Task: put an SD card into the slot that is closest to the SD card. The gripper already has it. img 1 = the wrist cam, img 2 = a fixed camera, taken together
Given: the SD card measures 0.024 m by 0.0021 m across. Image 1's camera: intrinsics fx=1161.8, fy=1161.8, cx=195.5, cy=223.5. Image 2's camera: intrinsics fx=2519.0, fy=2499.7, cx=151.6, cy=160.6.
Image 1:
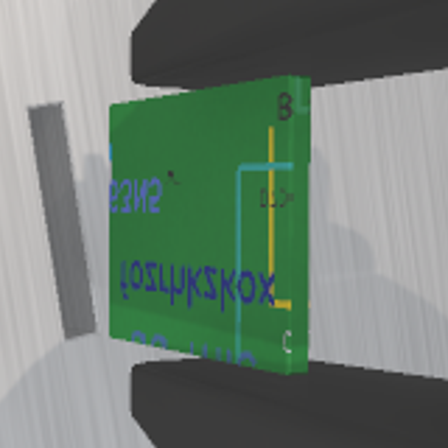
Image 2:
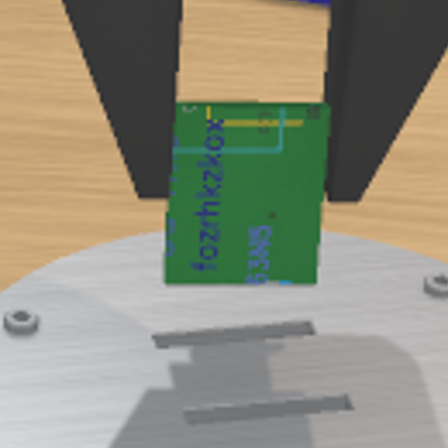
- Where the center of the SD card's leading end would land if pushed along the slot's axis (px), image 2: [235, 337]
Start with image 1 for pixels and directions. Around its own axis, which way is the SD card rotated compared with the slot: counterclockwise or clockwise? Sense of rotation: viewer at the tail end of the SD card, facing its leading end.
Clockwise
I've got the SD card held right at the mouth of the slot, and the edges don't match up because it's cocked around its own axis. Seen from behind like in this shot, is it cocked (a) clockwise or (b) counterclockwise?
a
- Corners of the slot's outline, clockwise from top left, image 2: [152, 333], [309, 320], [315, 333], [158, 347]
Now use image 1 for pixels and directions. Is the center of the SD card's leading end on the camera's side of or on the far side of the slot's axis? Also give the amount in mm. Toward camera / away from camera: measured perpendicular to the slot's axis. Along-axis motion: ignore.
Far side, 1.1 mm
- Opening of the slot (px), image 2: [234, 333]
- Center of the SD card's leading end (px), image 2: [239, 281]
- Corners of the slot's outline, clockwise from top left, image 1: [29, 108], [62, 103], [98, 331], [66, 339]
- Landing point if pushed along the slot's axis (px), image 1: [73, 221]
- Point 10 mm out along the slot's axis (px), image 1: [105, 221]
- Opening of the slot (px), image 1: [64, 221]
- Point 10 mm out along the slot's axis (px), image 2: [238, 281]
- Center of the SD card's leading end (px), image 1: [117, 221]
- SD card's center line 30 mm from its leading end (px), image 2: [250, 115]
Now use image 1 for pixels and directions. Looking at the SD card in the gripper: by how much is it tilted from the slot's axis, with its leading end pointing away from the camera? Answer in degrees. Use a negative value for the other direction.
0.3
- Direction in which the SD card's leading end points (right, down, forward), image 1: [-0.52, -0.01, 0.86]
